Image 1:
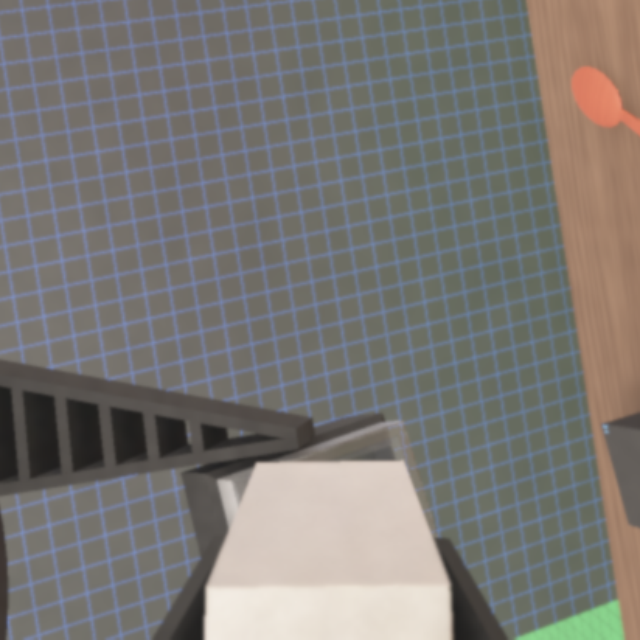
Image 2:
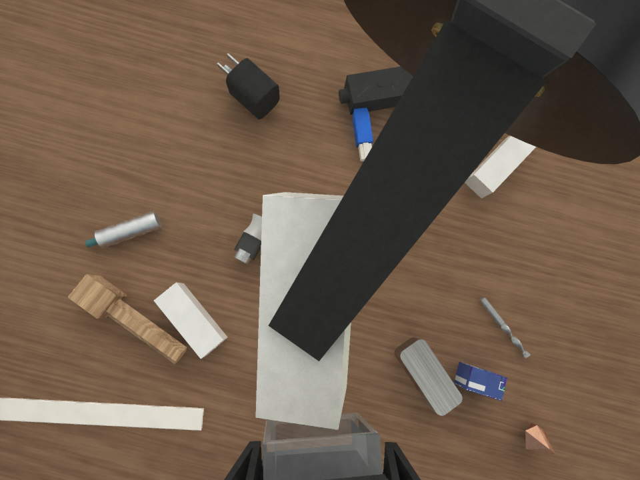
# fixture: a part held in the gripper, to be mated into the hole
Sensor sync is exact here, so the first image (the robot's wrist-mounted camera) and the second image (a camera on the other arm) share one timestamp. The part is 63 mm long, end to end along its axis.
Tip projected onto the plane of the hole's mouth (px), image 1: (314, 536)
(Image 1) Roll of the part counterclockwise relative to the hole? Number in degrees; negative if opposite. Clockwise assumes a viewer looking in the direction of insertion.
-14.9
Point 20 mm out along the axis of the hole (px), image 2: (313, 359)
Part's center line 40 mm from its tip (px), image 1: (330, 633)
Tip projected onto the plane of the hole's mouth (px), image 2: (305, 430)
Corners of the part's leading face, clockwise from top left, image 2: (277, 378), (346, 387), (338, 430), (255, 418)
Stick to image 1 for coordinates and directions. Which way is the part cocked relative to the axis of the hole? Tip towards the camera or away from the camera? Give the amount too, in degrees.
Away, 17.7°
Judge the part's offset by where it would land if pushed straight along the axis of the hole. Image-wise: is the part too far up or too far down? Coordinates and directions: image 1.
Too far up
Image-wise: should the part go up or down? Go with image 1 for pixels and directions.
Down
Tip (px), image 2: (304, 401)
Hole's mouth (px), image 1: (349, 549)
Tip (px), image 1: (331, 540)
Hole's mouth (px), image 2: (316, 425)
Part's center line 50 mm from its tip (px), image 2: (312, 240)
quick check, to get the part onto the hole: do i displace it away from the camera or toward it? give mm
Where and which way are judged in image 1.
away from the camera, 6 mm
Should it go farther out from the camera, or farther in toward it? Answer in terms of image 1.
Farther out from the camera, 6 mm.
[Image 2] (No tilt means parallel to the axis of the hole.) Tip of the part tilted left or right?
Left
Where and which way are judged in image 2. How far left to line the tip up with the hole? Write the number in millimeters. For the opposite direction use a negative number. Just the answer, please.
-3
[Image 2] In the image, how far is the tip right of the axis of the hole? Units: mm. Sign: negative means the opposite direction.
-3
